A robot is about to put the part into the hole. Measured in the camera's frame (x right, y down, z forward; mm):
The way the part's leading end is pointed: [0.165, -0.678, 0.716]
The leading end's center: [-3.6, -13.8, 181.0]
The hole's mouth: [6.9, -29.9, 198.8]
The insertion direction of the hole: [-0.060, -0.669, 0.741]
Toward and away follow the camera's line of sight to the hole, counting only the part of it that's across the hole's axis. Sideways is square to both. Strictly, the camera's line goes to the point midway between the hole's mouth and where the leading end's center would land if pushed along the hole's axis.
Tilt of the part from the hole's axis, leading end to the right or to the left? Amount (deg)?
13° right
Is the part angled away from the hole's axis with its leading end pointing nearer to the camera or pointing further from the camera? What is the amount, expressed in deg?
0°
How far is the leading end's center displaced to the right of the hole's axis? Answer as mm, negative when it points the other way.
-11.8
